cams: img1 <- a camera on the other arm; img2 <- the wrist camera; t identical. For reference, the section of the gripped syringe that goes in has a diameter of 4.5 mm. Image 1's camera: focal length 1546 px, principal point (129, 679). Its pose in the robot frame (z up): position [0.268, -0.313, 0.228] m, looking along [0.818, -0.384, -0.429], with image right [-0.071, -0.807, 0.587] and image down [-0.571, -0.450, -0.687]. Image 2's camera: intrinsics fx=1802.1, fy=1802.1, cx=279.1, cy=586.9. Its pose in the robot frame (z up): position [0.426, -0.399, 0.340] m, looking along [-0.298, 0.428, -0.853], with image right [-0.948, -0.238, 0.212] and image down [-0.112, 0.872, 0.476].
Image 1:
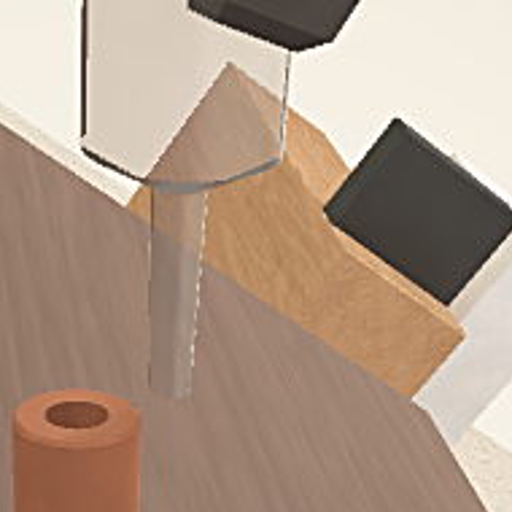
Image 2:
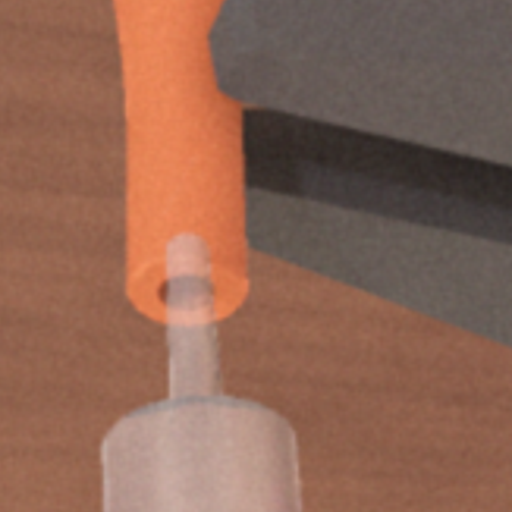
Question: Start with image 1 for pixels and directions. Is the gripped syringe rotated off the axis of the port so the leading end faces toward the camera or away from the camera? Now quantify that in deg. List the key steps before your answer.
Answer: If it were straight, the gripped syringe would be seen about 66° from end-on
It's seen about 64° from end-on
Its rear end leans 66 - 64 = 2° toward the camera, so its leading end points away from the camera
Answer: Away, 2 degrees
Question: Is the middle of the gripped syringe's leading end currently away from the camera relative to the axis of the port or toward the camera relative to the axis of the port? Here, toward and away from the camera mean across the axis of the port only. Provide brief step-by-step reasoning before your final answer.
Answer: Image 1: leading end at (168, 389), port at (76, 414)
Image 2: leading end at (187, 246), port at (187, 293)
Let g be the gap along the axis, d the offset away from image 1's camera, and s the offset to the right in image 1
s ≈ 7.8 mm
In image 1 it looks 2.2 mm out along the axis: 0.91 g + 0.42 d - 0.01 s = 2.2
In image 2 it looks 0.1 mm across the axis (right is positive): -0.93 d + 0.36 s = 0.1
Solving: g = 1.2 mm, d = 2.9 mm
Answer: Away
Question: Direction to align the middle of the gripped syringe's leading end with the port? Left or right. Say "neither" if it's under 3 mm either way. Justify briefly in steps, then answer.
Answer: Leading end at (168, 389), port at (76, 414)
Gap along the axis ≈ 1.2 mm
Pushed straight in, it lands at (168, 402)
Its miss has a component of 91.4 px right
Scale that way ≈ 11.7 px/mm
Offset = 91.4 / 11.7 = 7.8 mm
Answer: Left
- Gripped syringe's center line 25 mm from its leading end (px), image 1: (184, 89)
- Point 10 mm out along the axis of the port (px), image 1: (77, 301)
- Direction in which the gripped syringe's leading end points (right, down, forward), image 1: [-0.03, 0.80, 0.60]
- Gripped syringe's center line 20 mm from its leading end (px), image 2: (199, 442)
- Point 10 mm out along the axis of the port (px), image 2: (189, 384)
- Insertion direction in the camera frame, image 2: [-0.04, -0.89, 0.46]
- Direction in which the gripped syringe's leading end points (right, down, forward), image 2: [-0.07, -0.89, 0.45]
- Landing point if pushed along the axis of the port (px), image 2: (187, 235)
